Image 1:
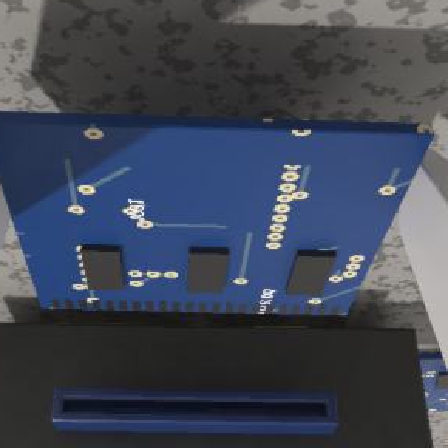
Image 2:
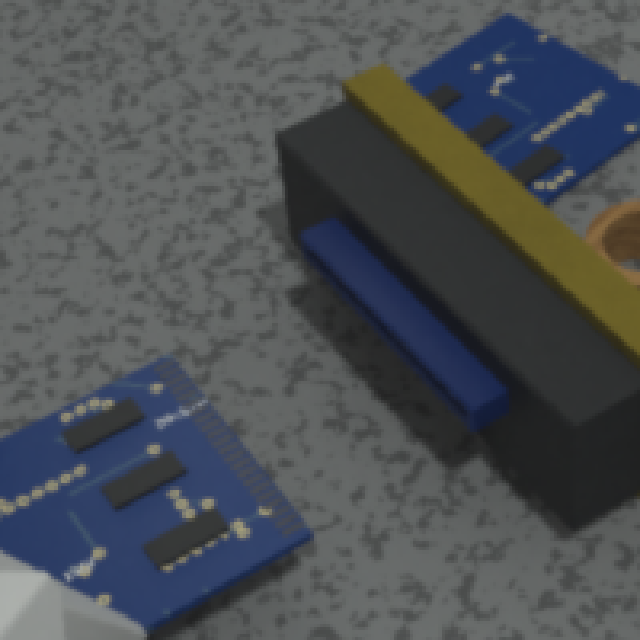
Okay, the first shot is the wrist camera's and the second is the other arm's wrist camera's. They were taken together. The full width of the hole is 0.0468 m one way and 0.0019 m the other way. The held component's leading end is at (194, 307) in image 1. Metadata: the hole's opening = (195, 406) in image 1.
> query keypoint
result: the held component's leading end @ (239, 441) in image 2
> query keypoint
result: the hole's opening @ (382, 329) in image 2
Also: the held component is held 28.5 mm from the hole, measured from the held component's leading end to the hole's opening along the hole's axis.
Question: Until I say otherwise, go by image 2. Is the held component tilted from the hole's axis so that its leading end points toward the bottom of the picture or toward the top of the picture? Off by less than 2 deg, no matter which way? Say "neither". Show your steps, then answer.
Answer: Leading end at (239, 441)
30 mm back along its center line: (70, 532)
If it were straight, that would be at (71, 532)
The difference has a component of 0.1 px toward the bottom of the picture
At about 6.49 px/mm, that's 0.1 / 6.49 = 0.0 mm
Its rear end leans asin(0.0 / 30) = 0° that way
Answer: neither
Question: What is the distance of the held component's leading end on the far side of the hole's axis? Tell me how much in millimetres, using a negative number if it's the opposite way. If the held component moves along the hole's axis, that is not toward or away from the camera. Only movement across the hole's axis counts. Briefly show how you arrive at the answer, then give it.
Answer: Image 2: leading end at (239, 441), hole at (382, 329)
Image 1: leading end at (194, 307), hole at (195, 406)
Let g be the gap along the axis, d the offset away from image 2's camera, and s the offset downward in image 2
s ≈ 5.1 mm
In image 2 it looks 28.6 mm out along the axis: 0.94 g + 0.34 d = 28.6
In image 1 it looks 13.9 mm out along the axis: 0.23 g + 0.75 d + 0.61 s = 13.9
Solving: g = 28.4 mm, d = 5.7 mm
Answer: 5.7
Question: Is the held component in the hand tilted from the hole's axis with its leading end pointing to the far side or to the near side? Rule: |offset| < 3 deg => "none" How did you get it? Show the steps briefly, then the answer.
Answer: If it were straight, the held component would be seen about 76° from end-on
It's seen about 78° from end-on
Its rear end leans 78 - 76 = 2° to the far side, so its leading end points to the near side
Answer: none
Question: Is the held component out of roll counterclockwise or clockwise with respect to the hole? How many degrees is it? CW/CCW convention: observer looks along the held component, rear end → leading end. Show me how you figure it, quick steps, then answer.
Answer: Across its leading end, its midline runs from (172, 357) to (312, 533)
Matched to the hole, that would run from (172, 357) to (312, 533)
So it's rolled about 0°
Answer: 0 deg
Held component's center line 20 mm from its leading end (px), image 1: (198, 249)
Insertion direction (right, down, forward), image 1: [-0.01, 0.59, 0.81]
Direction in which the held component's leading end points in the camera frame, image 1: [-0.04, 0.62, 0.79]
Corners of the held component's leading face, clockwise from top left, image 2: (171, 354), (312, 530), (313, 536), (173, 360)
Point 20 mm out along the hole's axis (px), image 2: (277, 385)
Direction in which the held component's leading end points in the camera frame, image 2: [0.81, -0.46, 0.36]
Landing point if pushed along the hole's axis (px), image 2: (386, 362)
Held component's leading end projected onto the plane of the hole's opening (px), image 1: (193, 362)
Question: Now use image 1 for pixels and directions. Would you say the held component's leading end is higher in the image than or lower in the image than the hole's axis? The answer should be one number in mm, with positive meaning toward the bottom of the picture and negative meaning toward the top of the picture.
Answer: -7.6
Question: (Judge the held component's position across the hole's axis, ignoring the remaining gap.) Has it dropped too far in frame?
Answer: No
